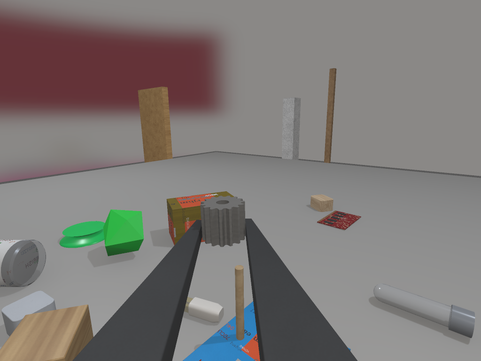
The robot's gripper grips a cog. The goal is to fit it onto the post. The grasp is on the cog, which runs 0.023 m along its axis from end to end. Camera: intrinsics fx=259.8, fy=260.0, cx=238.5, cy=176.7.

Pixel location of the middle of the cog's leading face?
(224, 236)
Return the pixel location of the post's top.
(239, 267)
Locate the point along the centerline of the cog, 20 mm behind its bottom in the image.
(222, 206)
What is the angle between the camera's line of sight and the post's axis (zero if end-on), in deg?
58°
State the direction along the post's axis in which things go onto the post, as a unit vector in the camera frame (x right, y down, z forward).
[0.01, 0.98, 0.22]
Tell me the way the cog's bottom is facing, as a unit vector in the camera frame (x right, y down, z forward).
[0.03, 0.97, 0.22]
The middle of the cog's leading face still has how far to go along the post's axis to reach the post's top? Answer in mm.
39 mm
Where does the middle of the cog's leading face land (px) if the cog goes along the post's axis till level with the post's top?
(225, 291)
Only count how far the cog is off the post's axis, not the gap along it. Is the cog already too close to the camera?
Yes
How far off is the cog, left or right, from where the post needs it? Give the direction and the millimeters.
10 mm left
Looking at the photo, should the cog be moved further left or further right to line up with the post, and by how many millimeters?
Further right, 10 mm
